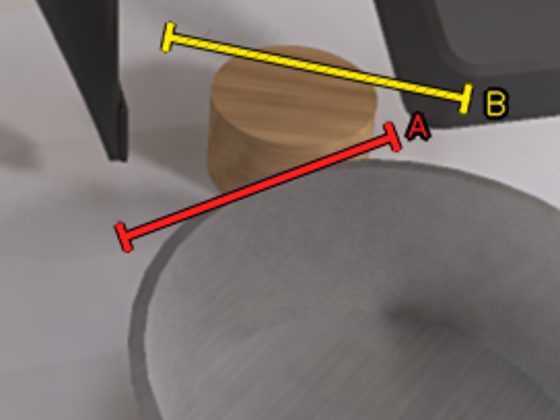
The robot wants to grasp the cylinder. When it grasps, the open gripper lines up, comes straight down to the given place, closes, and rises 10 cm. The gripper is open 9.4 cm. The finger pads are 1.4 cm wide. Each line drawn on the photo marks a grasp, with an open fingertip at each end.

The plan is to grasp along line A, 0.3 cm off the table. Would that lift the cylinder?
Yes
